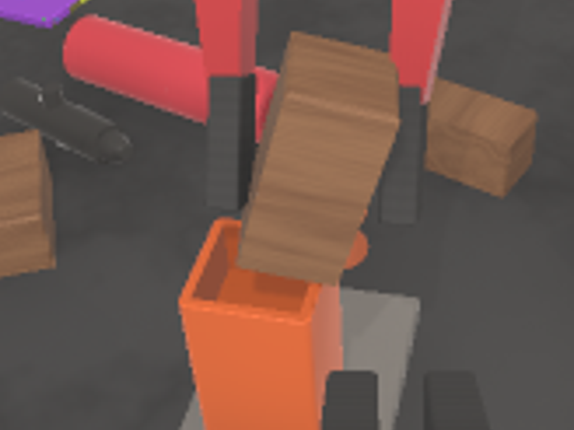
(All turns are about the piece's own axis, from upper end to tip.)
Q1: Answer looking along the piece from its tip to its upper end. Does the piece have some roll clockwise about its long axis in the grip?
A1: Yes
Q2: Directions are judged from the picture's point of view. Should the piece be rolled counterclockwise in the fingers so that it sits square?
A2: No
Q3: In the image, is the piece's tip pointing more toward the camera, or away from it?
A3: Away
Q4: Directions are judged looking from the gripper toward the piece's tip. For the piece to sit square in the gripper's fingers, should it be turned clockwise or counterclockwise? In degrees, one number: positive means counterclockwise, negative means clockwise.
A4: -12
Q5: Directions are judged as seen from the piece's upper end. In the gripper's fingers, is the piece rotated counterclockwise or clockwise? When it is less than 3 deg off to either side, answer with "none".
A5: Counterclockwise
